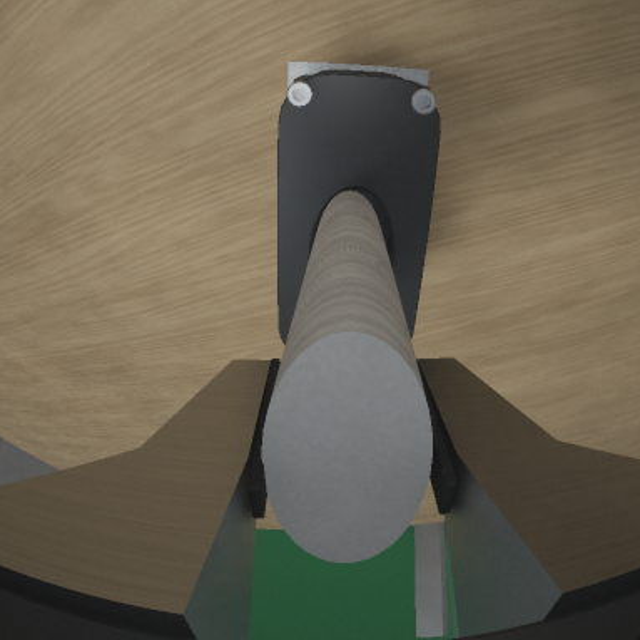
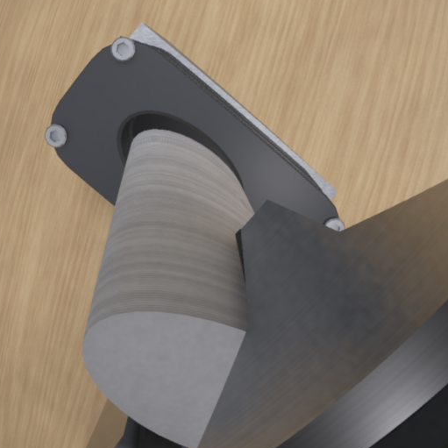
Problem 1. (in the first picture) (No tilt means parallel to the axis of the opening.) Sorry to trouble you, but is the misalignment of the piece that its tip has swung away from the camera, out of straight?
Yes
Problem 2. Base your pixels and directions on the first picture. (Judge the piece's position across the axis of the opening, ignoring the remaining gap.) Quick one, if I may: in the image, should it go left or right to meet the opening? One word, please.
right
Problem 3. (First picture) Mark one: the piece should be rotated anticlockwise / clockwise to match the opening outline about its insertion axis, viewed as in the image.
clockwise
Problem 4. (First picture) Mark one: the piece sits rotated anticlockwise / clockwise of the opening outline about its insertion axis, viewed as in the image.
anticlockwise
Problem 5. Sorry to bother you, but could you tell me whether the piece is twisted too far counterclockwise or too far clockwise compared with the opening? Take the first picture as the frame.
Counterclockwise
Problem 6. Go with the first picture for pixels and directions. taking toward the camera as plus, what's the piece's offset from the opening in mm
+2.7 mm
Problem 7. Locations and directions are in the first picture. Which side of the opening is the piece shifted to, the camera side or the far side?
The camera side, 2.7 mm.
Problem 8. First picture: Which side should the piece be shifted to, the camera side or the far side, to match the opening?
The far side, 2.7 mm.
